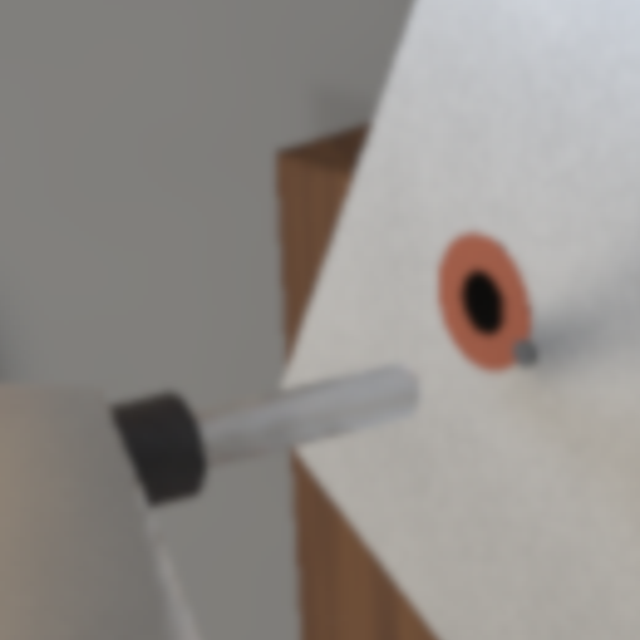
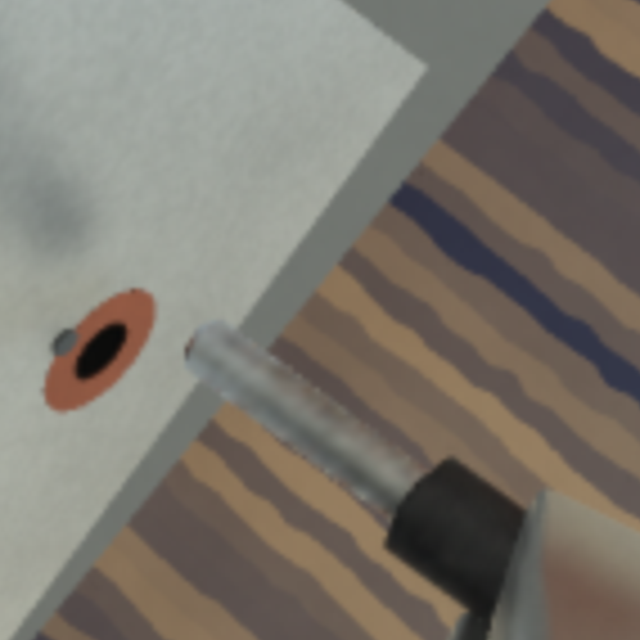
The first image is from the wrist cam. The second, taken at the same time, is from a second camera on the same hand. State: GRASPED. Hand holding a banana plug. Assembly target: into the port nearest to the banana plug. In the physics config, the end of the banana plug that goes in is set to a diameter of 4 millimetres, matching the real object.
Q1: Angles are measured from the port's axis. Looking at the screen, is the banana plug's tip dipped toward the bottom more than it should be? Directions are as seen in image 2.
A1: Yes
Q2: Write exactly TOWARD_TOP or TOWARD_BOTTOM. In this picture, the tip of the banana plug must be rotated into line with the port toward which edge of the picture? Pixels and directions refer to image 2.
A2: TOWARD_TOP
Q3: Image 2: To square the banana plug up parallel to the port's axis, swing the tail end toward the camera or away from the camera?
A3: toward
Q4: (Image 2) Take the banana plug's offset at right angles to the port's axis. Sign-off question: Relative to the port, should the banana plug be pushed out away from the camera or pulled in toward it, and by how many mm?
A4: Out away from the camera, 2.6 mm
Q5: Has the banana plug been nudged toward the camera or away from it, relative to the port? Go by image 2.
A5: Toward it
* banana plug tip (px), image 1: (409, 388)
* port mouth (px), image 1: (483, 302)
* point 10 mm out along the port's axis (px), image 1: (368, 335)
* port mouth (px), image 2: (100, 350)
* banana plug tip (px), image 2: (198, 339)
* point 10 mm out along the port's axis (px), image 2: (210, 443)
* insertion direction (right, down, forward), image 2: [-0.76, -0.63, 0.19]
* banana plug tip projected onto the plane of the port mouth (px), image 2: (133, 285)
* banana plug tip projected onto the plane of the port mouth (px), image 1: (474, 369)
